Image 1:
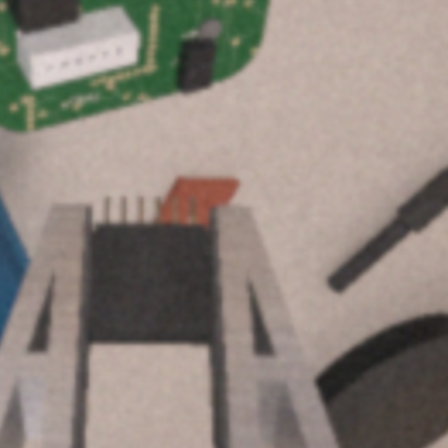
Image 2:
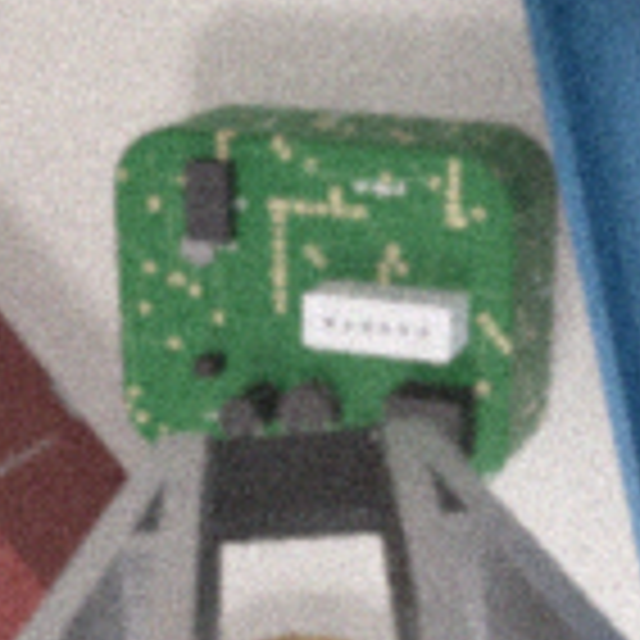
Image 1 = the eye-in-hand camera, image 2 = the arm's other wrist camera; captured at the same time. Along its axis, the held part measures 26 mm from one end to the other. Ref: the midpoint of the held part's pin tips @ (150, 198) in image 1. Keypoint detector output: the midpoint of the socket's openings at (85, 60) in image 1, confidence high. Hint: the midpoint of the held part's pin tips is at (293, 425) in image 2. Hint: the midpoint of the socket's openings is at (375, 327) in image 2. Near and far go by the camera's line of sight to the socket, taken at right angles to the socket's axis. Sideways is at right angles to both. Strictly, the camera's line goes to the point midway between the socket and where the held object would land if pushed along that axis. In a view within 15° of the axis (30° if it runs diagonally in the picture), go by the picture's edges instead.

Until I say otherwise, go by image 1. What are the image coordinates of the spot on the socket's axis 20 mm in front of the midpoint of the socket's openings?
(133, 137)
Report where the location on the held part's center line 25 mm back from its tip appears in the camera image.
(149, 331)
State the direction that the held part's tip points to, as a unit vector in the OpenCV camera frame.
[0.01, -0.75, 0.67]
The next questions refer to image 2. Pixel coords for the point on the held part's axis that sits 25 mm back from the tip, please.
(299, 519)
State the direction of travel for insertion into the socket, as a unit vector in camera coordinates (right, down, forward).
[0.36, -0.36, 0.86]
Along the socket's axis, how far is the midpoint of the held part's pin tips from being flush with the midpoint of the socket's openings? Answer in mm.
34.0 mm
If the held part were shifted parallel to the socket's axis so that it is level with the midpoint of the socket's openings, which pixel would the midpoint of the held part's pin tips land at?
(401, 340)
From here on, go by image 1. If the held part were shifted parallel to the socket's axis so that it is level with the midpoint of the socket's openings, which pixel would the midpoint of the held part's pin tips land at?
(66, 58)
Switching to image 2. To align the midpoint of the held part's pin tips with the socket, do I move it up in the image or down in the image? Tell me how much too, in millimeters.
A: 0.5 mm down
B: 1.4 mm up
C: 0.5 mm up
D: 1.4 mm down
B
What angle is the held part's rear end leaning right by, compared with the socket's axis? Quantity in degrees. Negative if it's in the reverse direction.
25
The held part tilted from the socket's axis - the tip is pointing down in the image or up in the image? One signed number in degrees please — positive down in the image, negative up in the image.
-2
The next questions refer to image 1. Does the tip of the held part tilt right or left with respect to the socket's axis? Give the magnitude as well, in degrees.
Right, 22°
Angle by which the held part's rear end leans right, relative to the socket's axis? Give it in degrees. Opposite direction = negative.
-22
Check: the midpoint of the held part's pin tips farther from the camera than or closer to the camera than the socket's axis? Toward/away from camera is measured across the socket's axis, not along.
Closer
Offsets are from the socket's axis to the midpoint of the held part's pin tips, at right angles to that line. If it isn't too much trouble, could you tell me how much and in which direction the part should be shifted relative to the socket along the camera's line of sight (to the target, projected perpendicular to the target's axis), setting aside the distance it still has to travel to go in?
2.7 mm away from the camera
